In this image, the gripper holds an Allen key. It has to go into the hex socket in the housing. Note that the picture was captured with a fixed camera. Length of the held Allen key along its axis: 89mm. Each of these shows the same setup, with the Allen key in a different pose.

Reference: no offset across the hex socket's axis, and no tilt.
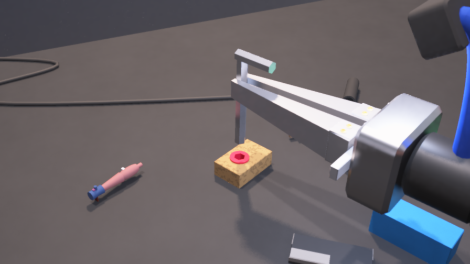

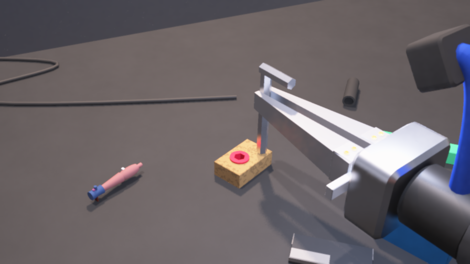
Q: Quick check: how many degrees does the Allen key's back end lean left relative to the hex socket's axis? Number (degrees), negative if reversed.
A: 0.0
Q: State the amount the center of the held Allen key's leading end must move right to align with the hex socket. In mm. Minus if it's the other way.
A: -19.9
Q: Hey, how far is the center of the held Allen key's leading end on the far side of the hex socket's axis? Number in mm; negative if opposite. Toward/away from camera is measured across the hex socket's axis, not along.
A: 9.1
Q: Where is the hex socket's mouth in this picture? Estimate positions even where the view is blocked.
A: (239, 156)
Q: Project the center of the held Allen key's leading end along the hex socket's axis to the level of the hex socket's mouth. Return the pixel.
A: (261, 151)
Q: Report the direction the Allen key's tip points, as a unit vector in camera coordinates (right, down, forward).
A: [-0.02, 0.82, 0.57]
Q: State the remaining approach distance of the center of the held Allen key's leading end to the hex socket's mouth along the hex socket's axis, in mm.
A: 0.1 mm

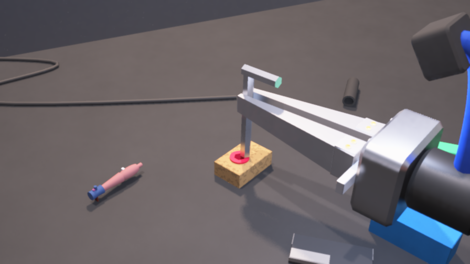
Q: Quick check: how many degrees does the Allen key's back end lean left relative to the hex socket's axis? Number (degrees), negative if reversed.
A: -0.4
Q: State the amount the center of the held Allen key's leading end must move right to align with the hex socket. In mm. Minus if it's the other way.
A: -5.0
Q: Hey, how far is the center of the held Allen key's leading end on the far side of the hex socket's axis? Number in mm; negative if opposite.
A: 1.6
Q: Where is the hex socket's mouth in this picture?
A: (239, 156)
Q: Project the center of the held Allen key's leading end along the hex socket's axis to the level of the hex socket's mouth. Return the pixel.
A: (245, 155)
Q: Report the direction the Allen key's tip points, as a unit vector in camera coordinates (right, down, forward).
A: [-0.03, 0.84, 0.54]
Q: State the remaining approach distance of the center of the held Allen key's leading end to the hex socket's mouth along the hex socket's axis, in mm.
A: 0.6 mm

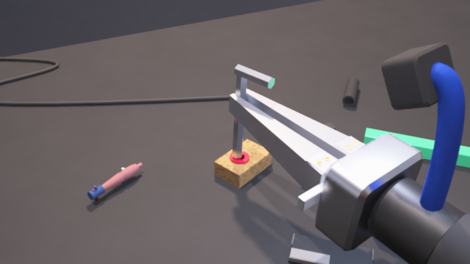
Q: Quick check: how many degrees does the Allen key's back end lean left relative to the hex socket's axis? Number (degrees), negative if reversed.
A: -1.6
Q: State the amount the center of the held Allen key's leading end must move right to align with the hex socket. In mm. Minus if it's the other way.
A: 2.2
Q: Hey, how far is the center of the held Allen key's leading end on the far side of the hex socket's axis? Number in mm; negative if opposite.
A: -1.2
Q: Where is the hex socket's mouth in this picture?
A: (239, 156)
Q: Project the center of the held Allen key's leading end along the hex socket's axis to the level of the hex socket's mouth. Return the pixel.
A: (237, 157)
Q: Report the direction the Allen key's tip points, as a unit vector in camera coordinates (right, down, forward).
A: [-0.05, 0.84, 0.54]
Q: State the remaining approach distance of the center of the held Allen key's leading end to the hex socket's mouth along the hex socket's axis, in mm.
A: 1.8 mm

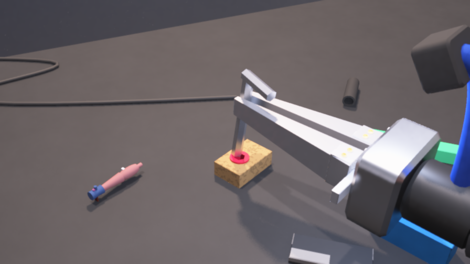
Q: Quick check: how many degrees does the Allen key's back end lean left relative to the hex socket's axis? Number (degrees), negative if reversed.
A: -5.7
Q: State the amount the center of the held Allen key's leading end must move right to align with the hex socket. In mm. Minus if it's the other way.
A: 2.8
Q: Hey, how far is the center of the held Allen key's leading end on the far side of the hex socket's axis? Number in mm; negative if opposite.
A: 2.9
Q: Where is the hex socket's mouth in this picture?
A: (239, 156)
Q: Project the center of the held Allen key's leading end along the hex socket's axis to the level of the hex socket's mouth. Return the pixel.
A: (236, 154)
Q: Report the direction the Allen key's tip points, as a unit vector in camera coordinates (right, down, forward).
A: [-0.12, 0.77, 0.63]
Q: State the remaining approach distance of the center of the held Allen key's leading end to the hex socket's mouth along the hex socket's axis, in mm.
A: 0.7 mm

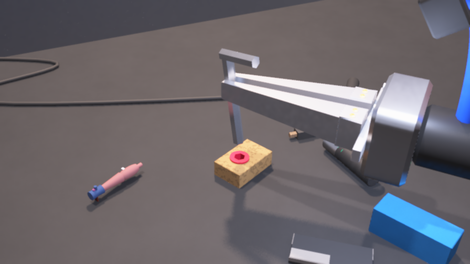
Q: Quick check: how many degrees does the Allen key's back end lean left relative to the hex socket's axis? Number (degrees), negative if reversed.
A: 7.8
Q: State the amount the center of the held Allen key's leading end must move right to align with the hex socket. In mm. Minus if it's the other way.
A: 1.1
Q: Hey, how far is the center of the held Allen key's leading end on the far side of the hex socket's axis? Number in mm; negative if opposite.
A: -1.2
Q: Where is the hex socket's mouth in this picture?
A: (239, 156)
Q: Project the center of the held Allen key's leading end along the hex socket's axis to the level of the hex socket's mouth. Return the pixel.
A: (238, 157)
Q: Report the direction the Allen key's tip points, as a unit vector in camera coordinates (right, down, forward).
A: [0.11, 0.84, 0.53]
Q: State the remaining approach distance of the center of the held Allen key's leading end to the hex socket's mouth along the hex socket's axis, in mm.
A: 16.8 mm

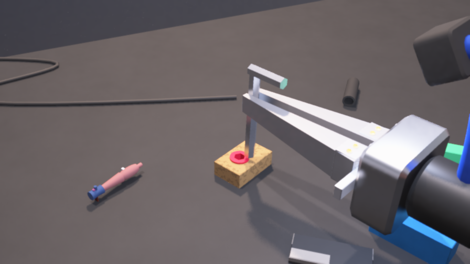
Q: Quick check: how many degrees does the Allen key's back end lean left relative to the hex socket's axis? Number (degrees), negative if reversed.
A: -1.3
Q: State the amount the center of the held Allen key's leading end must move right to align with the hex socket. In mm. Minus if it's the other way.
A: -8.7
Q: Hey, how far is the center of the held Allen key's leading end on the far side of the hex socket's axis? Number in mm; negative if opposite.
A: -2.5
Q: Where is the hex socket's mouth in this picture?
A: (239, 156)
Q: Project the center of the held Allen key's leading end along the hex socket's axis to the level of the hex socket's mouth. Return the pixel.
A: (249, 158)
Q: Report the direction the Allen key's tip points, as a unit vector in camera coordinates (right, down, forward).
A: [-0.04, 0.84, 0.54]
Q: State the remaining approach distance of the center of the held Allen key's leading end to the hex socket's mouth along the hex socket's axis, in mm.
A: 3.2 mm

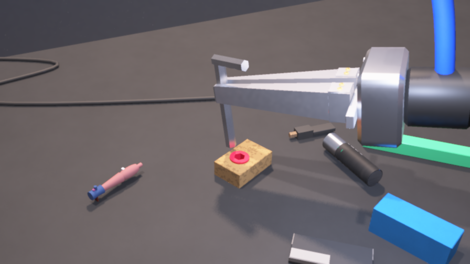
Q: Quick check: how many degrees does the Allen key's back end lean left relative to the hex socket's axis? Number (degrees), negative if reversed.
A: 8.1
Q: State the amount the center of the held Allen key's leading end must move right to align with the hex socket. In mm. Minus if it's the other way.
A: 7.8
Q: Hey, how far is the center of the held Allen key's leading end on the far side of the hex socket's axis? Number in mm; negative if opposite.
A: 13.3
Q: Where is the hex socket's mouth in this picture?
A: (239, 156)
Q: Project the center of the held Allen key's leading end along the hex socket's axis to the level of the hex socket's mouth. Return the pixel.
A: (231, 147)
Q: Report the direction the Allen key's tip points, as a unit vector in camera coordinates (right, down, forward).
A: [0.12, 0.88, 0.46]
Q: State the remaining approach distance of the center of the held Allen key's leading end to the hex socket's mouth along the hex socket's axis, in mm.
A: 2.1 mm
